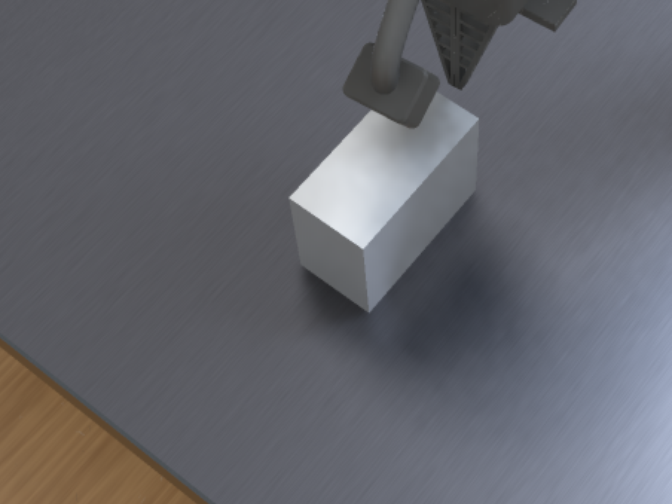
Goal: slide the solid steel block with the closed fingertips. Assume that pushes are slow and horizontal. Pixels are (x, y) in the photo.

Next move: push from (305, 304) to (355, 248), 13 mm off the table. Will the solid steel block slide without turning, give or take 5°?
Yes
